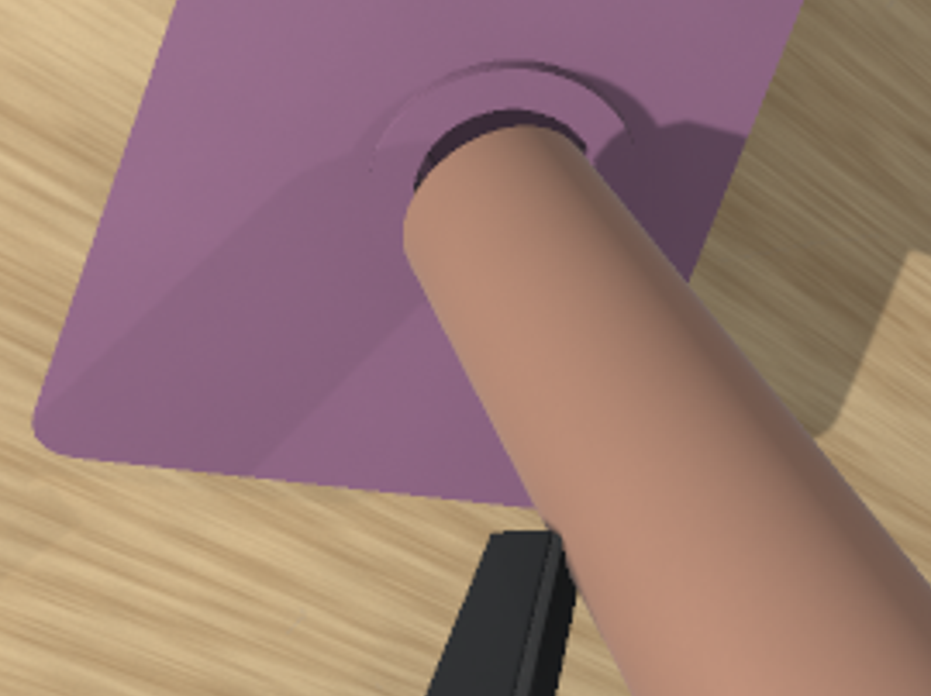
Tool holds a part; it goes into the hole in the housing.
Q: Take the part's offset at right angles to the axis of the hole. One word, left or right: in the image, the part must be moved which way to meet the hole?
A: right

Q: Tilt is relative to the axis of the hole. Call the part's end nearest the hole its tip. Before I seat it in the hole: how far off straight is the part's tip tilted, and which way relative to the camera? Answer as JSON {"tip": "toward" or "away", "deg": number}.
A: {"tip": "toward", "deg": 8}

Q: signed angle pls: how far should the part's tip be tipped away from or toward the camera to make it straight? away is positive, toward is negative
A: +8°

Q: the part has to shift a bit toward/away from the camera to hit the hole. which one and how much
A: away, 4 mm

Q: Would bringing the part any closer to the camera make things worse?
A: Yes

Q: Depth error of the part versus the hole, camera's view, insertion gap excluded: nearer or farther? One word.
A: nearer

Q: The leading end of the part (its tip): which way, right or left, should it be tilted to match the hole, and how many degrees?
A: Right, 20°

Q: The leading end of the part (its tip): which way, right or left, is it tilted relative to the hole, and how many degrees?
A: Left, 20°

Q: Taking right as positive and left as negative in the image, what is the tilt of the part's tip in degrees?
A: -20°
